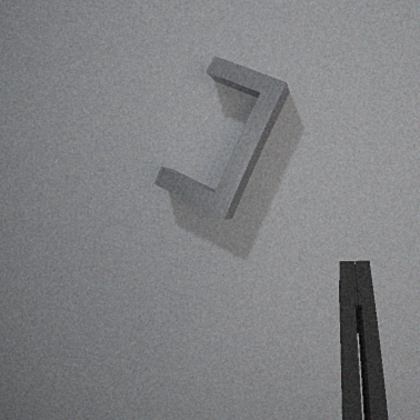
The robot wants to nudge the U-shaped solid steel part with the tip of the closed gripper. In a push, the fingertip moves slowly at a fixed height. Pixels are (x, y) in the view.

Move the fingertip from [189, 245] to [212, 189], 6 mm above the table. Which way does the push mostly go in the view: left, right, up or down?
up

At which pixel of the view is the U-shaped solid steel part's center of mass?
[231, 140]

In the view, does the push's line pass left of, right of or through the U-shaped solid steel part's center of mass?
Through it

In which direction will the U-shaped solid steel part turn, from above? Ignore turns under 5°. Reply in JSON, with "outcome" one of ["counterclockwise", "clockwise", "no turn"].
{"outcome": "no turn"}
